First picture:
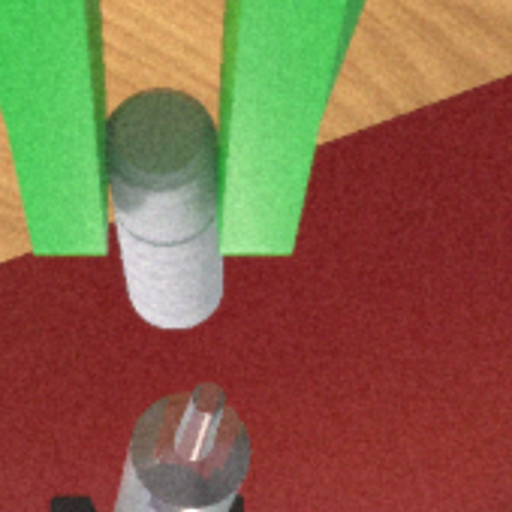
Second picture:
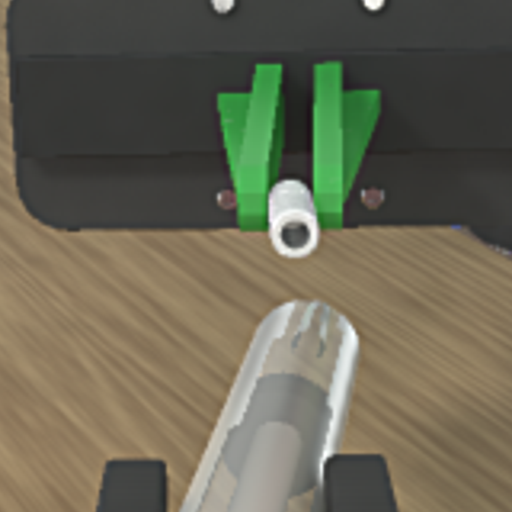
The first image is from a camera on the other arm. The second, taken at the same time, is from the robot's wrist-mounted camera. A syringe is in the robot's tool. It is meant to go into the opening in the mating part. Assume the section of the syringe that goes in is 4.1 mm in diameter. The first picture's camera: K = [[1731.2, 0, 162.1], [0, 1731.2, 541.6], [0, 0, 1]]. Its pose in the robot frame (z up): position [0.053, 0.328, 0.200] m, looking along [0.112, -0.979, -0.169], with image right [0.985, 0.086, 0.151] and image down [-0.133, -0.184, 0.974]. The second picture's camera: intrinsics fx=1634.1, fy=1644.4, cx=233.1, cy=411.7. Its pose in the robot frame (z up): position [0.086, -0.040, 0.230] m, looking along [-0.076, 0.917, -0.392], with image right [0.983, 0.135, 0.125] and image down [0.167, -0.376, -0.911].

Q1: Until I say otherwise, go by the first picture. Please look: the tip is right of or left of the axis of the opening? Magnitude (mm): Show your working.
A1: Tip at x=208, y=398, opening at x=176, y=286
Gap along the axis ≈ 35.2 mm
Pushed straight in, it lands at x=197, y=253
Its miss has a component of 24.7 px right
Scale that way ≈ 12.71 px/mm
Offset = 24.7 / 12.71 = 1.9 mm
=> right, 1.9 mm
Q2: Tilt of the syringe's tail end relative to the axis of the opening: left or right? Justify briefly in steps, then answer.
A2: Tip at x=208, y=398
30 mm back along its center line: x=180, y=479
If it were straight, that would be at x=215, y=483
The difference has a component of 34.8 px left
At about 8.67 px/mm, that's 34.8 / 8.67 = 4.0 mm
Its tail end leans asin(4.0 / 30) = 8° that way, so its tip points right
=> left
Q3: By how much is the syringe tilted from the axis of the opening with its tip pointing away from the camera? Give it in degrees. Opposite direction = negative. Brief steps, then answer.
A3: Tip at x=208, y=398
30 mm back along its center line: x=180, y=479
If it were straight, that would be at x=215, y=483
The difference has a component of 6.1 px away from the camera
At about 8.33 px/mm, that's 6.1 / 8.33 = 0.7 mm
Its tail end leans asin(0.7 / 30) = 1° that way, so its tip points toward the camera
=> -1
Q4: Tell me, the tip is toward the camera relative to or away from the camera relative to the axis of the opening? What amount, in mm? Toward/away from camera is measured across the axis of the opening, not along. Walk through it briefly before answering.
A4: The first picture: tip at x=208, y=398, opening at x=176, y=286
The second picture: tip at x=318, y=312, opening at x=295, y=234
Let g be the gap along the axis, d the offset away from the first picture's camera, and s the offset to the right in the first picture
s ≈ 1.9 mm
In the first picture it looks 11.2 mm out along the axis: 0.39 g - 0.92 d + 0.02 s = 11.2
In the second picture it looks 10.6 mm out along the axis: 0.22 g + 0.95 d + 0.23 s = 10.6
Solving: g = 34.8 mm, d = 2.6 mm
=> away, 2.6 mm
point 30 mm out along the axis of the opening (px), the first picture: x=189, y=408
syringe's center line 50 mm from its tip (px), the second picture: x=276, y=445
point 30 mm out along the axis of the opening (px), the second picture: x=303, y=283
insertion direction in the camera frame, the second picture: [0.00, -0.32, 0.95]
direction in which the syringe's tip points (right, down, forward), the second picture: [0.13, -0.33, 0.93]
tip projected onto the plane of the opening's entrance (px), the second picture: x=306, y=252
